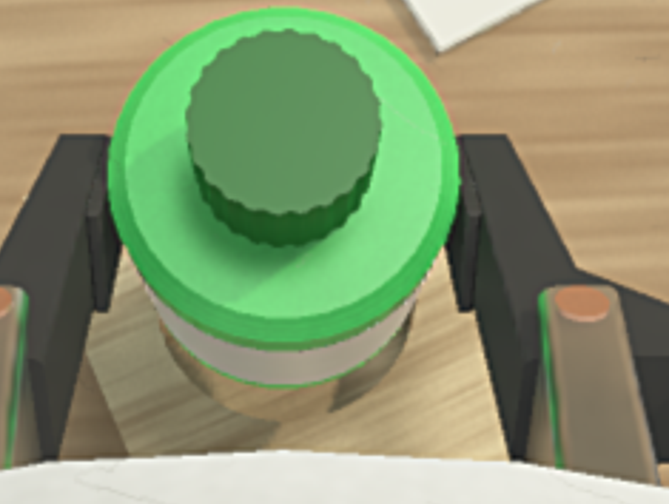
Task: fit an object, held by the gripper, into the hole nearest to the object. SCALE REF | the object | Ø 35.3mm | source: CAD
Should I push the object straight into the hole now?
Yes. It's lined up and straight, so guide it straight in.
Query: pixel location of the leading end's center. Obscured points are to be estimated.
[283, 254]
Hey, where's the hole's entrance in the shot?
[285, 290]
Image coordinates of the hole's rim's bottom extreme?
[285, 420]
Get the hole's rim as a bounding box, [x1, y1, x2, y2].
[154, 165, 416, 420]
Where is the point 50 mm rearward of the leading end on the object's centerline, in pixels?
[283, 119]
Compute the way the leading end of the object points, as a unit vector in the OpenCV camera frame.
[0.00, 0.30, 0.95]
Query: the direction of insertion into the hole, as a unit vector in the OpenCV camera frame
[0.00, 0.30, 0.95]
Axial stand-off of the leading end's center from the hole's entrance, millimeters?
Unclear from nearly end-on: about 19 to 38 mm. A side view would settle it.
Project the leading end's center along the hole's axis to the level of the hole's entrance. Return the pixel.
[283, 290]
